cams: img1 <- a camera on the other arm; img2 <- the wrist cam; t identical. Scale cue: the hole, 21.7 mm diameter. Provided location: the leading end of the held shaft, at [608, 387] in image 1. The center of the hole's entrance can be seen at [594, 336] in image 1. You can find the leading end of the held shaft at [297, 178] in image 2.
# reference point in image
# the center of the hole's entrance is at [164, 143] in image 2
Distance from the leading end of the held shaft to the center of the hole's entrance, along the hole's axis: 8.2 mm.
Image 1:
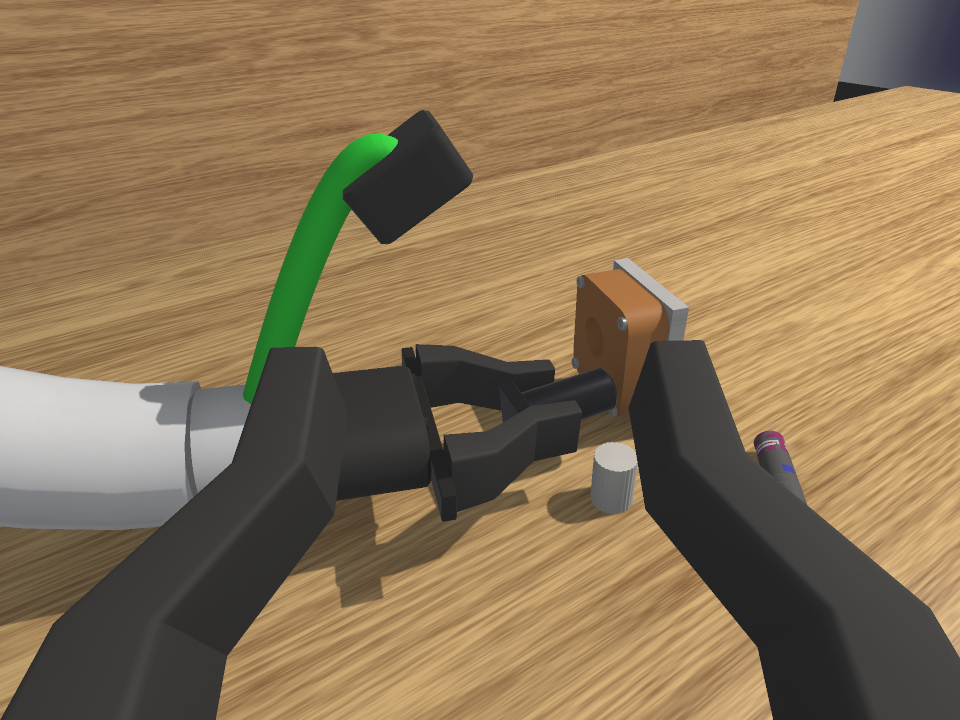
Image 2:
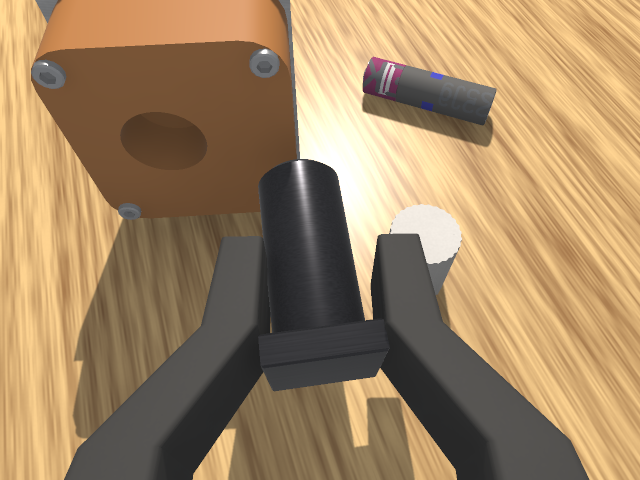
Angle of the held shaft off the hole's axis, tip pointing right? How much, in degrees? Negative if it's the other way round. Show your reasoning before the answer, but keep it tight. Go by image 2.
Tip at [297, 178]
50 mm back along its center line: [324, 365]
If it were straight, that would be at [307, 361]
The difference has a component of 19.0 px right
At about 4.52 px/mm, that's 19.0 / 4.52 = 4.2 mm
Its rear end leans asin(4.2 / 50) = 5° that way, so its tip points left
=> -5

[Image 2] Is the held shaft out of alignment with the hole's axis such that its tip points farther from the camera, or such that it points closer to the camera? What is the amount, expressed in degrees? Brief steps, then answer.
Tip at [297, 178]
50 mm back along its center line: [324, 365]
If it were straight, that would be at [307, 361]
The difference has a component of 5.3 px farther from the camera
At about 1.65 px/mm, that's 5.3 / 1.65 = 3.2 mm
Its rear end leans asin(3.2 / 50) = 4° that way, so its tip points closer to the camera
=> 4 degrees closer

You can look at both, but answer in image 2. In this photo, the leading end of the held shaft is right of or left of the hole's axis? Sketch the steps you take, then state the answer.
Tip at [297, 178], hole at [164, 143]
Gap along the axis ≈ 8.2 mm
Pushed straight in, it lands at [296, 155]
Its miss has a component of 132.1 px right
Scale that way ≈ 3.79 px/mm
Offset = 132.1 / 3.79 = 34.9 mm
=> right

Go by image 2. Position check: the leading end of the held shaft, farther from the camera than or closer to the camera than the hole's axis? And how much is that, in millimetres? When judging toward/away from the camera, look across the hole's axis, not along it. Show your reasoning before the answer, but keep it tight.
Image 2: tip at [297, 178], hole at [164, 143]
Image 1: tip at [608, 387], hole at [594, 336]
Let g be the gap along the axis, d the offset away from image 2's camera, and s the offset to the right in image 2
s ≈ 34.9 mm
In image 2 it looks 3.0 mm out along the axis: 0.74 g + 0.66 d - 0.12 s = 3.0
In image 1 it looks 25.6 mm across the axis (down is positive): 0.71 d + 0.7 s = 25.6
Solving: g = 8.2 mm, d = 1.6 mm
=> 1.6 mm farther
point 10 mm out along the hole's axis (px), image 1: [576, 340]
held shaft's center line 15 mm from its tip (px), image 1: [580, 396]
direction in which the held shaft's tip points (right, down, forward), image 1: [0.93, -0.28, 0.26]
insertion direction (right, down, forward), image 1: [0.95, -0.18, 0.24]
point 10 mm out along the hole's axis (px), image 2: [160, 172]
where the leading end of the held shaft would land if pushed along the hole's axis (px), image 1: [623, 384]

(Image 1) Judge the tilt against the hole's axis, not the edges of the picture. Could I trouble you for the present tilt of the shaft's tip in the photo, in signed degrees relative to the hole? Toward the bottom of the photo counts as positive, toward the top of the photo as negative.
-6°
